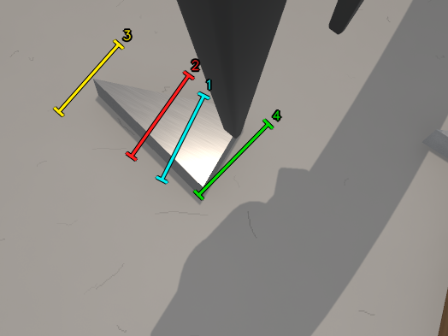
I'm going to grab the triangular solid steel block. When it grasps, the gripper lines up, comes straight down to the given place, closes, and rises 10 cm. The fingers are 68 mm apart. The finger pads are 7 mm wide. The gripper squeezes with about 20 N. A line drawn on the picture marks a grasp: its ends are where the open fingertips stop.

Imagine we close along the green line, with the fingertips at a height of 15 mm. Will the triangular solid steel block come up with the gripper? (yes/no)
no
